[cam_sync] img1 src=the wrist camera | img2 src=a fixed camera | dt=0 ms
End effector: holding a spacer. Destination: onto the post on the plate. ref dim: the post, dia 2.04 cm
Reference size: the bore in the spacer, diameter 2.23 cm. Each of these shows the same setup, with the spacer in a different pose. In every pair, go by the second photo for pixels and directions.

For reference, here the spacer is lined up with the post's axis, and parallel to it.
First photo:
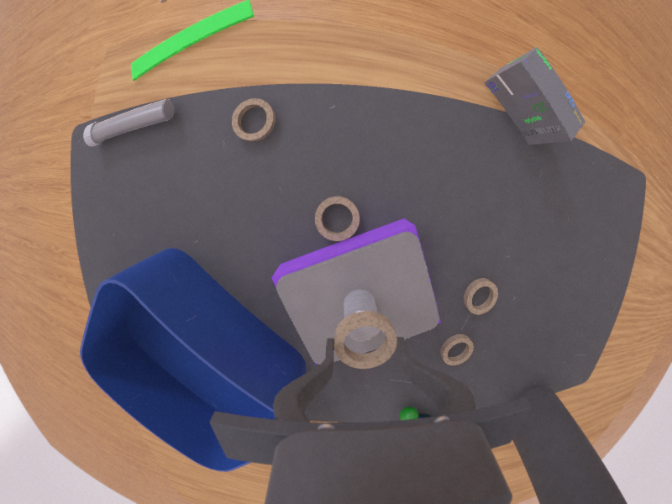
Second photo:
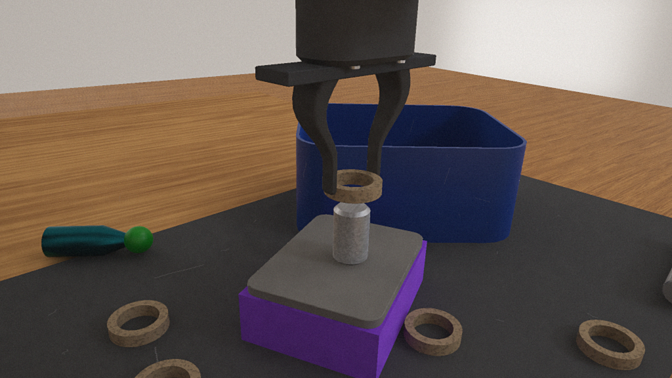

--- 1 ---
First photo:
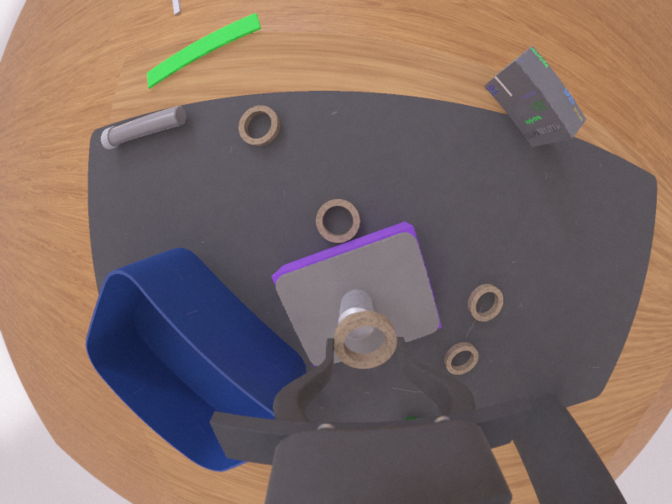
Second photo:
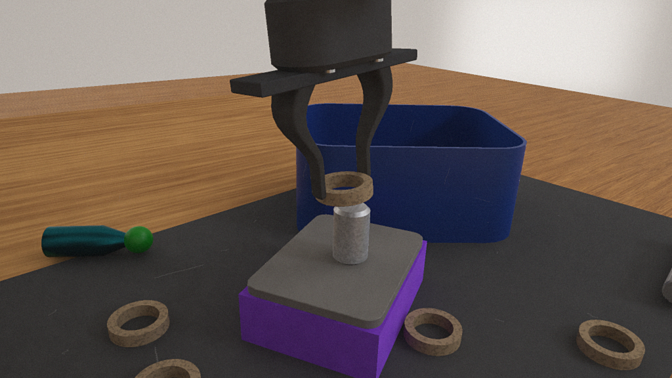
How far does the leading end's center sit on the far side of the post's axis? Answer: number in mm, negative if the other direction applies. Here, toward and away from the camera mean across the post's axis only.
-1.7

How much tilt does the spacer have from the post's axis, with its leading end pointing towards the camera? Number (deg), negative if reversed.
-1

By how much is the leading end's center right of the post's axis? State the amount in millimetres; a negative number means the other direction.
-4.7

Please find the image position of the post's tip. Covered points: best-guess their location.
x=352, y=206

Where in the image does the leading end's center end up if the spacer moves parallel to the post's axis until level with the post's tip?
x=343, y=207

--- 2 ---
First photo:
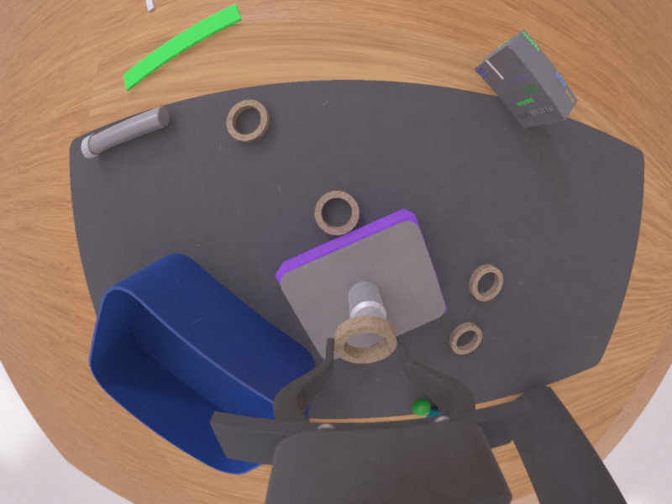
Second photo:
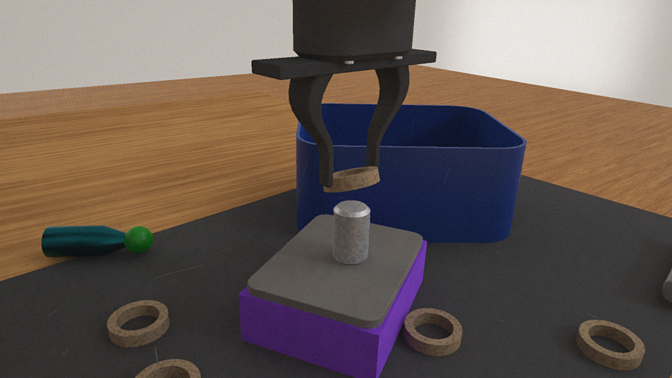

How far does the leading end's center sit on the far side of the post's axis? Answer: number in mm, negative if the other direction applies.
4.8

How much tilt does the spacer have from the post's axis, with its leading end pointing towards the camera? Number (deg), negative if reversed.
13

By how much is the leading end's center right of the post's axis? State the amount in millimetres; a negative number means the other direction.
-0.6

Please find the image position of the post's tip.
x=352, y=206

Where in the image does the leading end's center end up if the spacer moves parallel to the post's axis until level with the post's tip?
x=351, y=202

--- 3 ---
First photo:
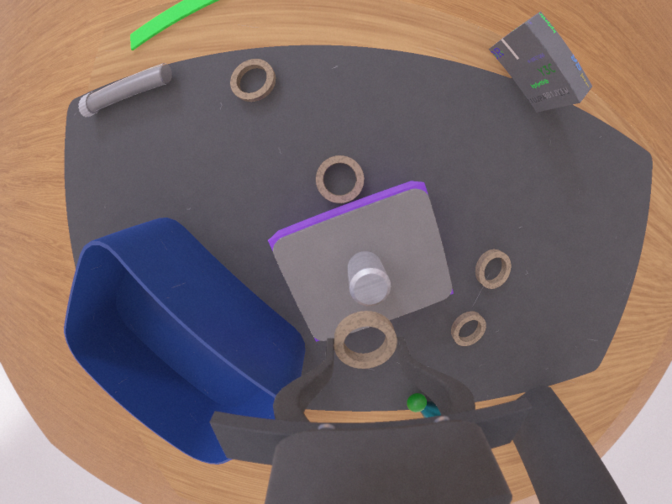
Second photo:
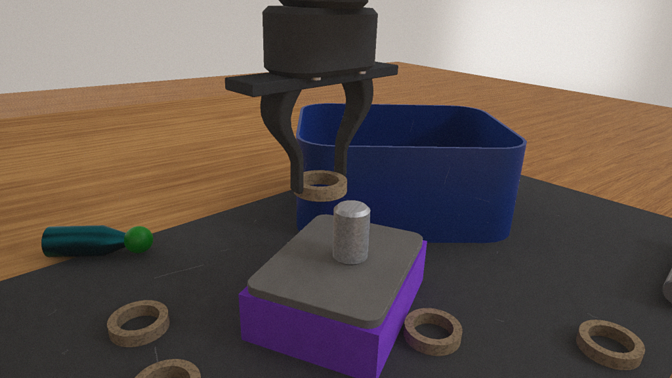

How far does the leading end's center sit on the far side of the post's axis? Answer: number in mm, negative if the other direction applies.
20.1

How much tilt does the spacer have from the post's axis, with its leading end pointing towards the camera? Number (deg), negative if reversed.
0

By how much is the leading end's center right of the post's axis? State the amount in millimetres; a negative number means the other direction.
-18.6

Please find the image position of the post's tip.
x=352, y=206

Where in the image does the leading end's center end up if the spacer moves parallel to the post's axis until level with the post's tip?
x=320, y=191
